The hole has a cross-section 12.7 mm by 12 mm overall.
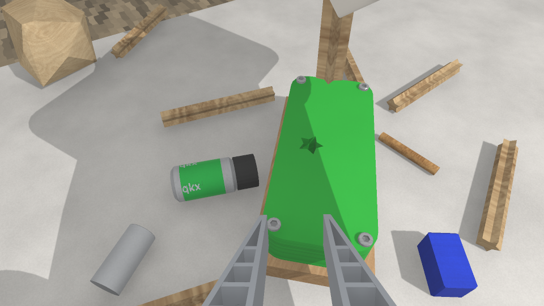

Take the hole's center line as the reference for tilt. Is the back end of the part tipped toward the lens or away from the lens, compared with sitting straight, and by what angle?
Away from the lens, 3°

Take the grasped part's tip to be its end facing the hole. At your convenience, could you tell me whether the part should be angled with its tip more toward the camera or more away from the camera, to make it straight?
Away

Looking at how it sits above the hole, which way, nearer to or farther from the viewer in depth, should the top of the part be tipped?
Toward the viewer

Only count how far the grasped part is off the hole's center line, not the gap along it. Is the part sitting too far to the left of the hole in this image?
No

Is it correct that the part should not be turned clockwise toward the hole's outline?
Yes

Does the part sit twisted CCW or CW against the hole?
It sits twisted 20° CW.

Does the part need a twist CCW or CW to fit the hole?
It needs a 20° twist CCW.

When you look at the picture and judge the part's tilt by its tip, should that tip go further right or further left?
The tip should go further left.
